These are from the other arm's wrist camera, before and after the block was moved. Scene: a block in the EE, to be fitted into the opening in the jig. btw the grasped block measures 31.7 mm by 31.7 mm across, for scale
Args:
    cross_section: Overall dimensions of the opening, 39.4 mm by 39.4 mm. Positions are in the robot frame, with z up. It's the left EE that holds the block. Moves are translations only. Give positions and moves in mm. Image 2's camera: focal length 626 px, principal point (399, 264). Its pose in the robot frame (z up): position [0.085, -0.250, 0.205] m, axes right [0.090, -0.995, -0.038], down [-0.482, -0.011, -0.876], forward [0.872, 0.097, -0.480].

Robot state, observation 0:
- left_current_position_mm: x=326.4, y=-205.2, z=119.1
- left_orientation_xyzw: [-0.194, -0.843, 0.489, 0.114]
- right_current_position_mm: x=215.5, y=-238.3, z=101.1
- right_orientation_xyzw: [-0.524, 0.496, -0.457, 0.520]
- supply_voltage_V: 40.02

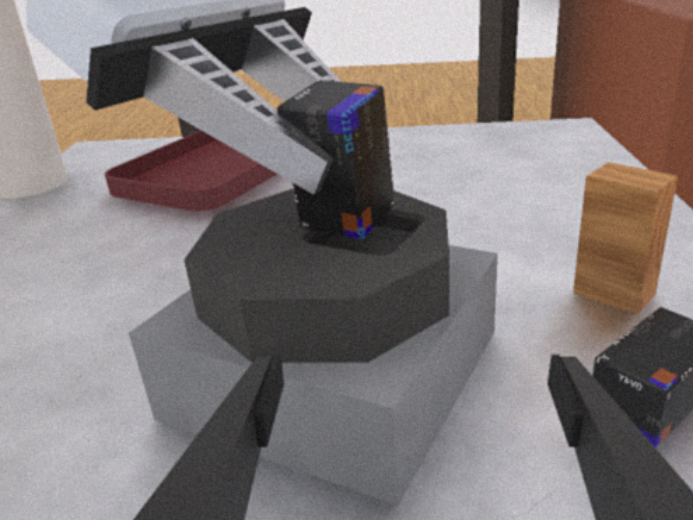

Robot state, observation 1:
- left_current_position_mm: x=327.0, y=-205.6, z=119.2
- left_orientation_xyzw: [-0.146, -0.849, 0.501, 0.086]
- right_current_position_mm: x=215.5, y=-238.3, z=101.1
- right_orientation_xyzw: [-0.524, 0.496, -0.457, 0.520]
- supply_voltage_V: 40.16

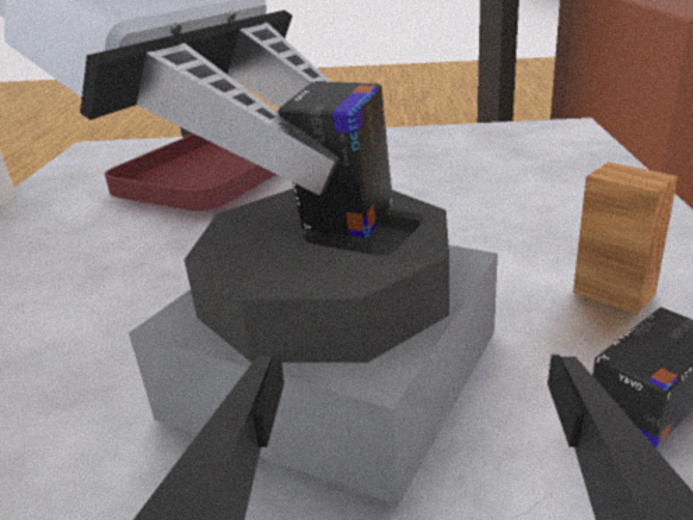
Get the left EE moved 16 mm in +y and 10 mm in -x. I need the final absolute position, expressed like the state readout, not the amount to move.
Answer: x=317.0, y=-189.6, z=119.2
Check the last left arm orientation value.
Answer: [-0.146, -0.849, 0.501, 0.086]
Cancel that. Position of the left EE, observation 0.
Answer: x=326.4, y=-205.2, z=119.1
